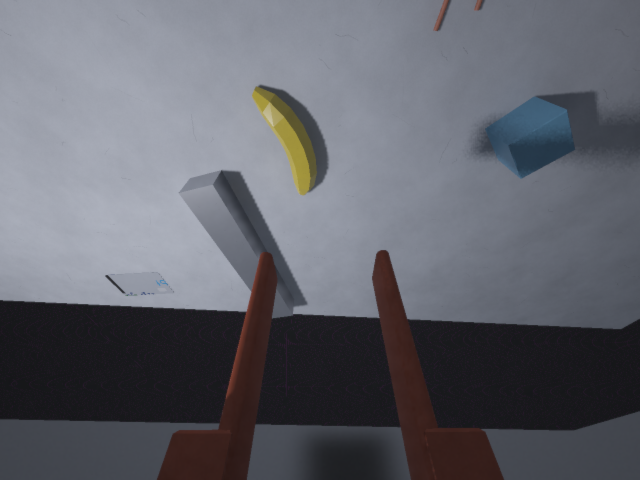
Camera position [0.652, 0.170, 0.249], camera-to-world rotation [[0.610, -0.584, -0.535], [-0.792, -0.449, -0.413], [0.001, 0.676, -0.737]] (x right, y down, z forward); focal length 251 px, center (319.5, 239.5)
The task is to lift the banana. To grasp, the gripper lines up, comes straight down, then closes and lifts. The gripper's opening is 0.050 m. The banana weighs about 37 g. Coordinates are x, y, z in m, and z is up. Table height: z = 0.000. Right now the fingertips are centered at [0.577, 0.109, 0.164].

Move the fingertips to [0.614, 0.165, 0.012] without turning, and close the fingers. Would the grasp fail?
Yes.

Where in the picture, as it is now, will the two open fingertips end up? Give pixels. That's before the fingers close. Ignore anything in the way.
[263, 67] and [327, 65]
